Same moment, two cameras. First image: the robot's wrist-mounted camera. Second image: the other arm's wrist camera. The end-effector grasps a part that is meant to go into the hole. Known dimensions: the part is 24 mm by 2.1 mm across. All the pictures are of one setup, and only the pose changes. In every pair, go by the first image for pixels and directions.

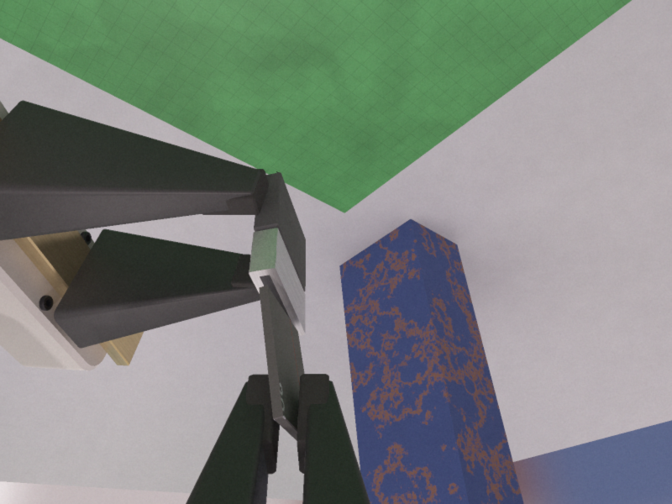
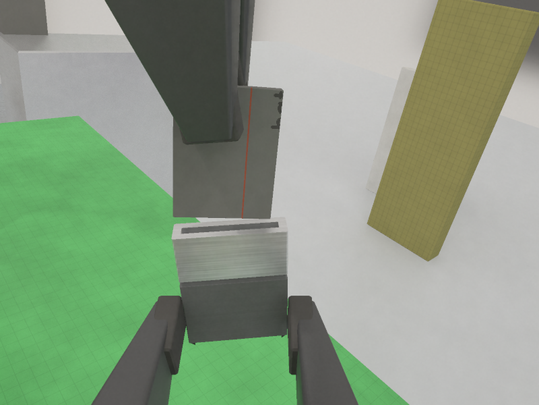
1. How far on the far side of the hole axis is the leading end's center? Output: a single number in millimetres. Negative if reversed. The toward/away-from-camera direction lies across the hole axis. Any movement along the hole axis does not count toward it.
-1.9

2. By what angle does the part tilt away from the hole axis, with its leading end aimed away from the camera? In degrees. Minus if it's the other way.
-4

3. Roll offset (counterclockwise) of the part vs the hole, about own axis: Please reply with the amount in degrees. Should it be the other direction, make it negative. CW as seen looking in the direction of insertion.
3

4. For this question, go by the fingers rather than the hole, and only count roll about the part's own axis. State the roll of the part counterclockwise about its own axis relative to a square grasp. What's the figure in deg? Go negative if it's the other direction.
14

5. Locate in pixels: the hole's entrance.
(279, 305)

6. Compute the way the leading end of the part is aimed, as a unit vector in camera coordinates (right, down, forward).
[-0.18, -0.77, 0.61]

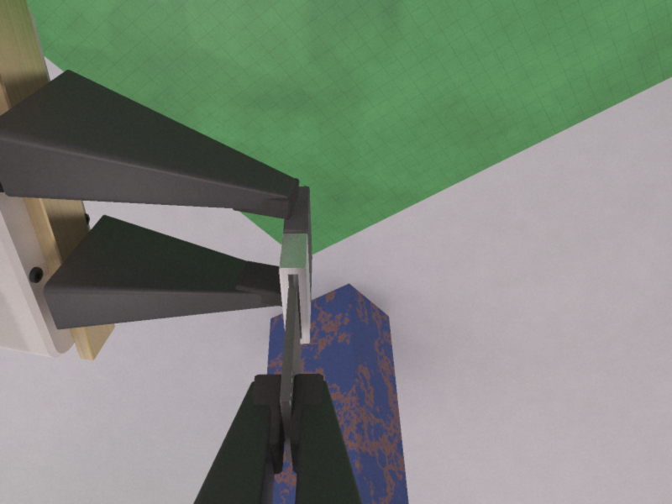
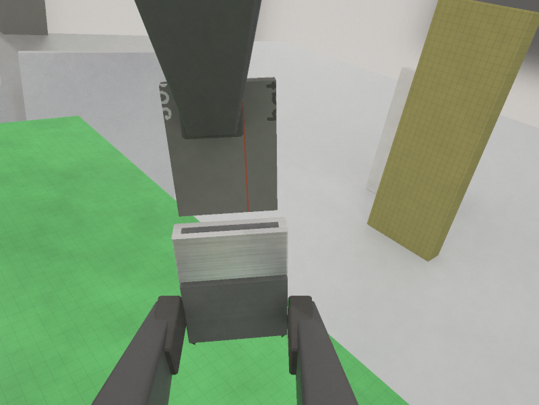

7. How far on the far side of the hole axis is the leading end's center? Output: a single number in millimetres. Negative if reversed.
-0.1

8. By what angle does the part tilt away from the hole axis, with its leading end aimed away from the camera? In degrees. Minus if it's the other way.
0

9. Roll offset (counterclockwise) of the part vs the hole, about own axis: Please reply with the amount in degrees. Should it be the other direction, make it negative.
0

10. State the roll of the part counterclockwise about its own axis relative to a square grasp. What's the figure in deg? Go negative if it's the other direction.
0

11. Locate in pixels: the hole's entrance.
(295, 308)

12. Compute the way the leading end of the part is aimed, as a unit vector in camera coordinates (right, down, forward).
[-0.02, -0.64, 0.77]

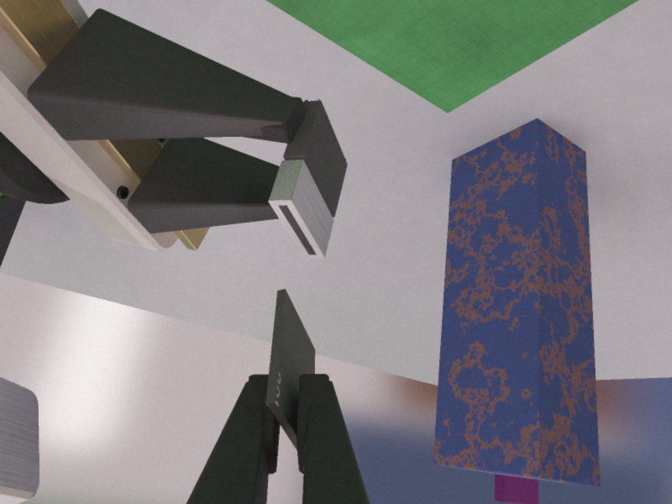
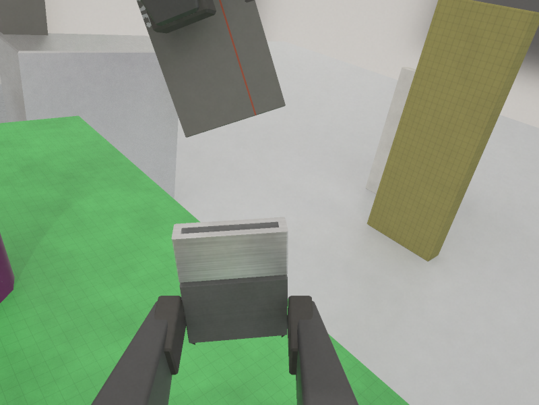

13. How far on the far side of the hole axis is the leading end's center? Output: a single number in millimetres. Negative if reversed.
0.3

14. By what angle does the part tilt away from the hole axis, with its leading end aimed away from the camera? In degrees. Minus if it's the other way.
21

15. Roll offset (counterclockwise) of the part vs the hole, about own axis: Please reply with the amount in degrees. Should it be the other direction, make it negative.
1

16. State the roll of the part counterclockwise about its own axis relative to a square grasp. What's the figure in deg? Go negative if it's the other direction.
16

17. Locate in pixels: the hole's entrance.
(298, 231)

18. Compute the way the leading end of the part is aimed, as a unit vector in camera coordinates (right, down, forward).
[-0.01, -0.64, 0.76]

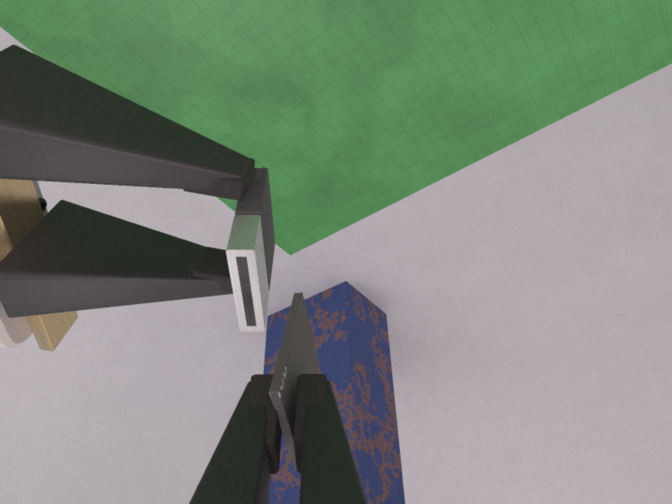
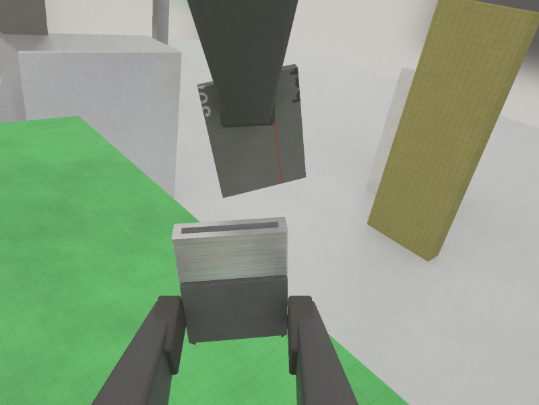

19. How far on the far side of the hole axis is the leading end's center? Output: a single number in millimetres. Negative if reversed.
7.7

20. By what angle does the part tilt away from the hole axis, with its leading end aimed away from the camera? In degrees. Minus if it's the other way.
5

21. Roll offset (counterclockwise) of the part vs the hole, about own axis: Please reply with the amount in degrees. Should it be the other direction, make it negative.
9

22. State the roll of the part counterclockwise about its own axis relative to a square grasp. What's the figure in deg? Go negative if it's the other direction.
9

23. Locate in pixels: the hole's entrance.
(246, 293)

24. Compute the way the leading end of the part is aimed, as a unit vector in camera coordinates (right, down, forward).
[0.09, -0.56, 0.83]

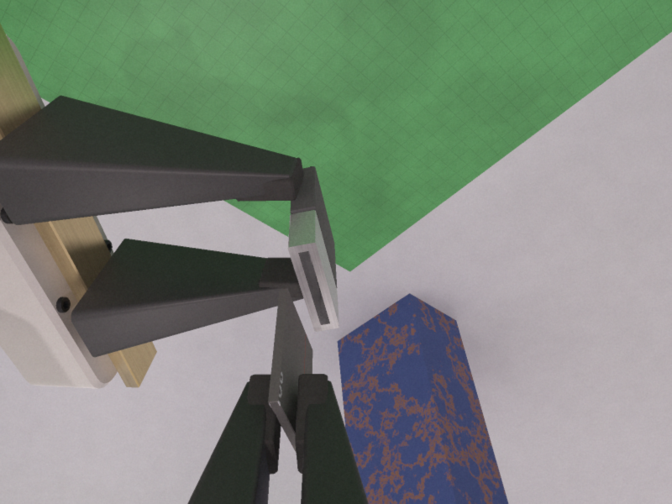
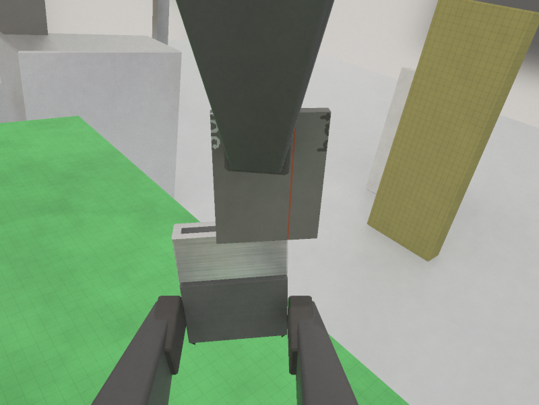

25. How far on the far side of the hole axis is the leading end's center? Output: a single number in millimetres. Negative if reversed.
10.1

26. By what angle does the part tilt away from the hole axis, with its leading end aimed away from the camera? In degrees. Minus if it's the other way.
-3

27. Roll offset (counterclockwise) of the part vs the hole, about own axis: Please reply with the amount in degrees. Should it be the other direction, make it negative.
2

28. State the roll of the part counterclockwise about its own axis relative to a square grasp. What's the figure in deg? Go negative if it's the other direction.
13

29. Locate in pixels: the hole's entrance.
(315, 290)

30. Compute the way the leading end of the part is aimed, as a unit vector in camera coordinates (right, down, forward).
[-0.01, -0.64, 0.76]
